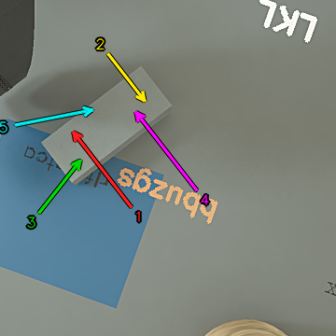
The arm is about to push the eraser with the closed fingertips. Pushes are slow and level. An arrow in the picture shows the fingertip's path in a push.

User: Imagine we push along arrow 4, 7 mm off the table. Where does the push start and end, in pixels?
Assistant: From (196, 189) to (136, 112)

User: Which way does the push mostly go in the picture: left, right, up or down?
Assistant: up

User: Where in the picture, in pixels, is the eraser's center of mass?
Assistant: (107, 127)

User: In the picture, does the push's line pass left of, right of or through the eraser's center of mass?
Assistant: Right of it

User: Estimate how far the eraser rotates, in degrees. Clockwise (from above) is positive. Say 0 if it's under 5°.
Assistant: -13
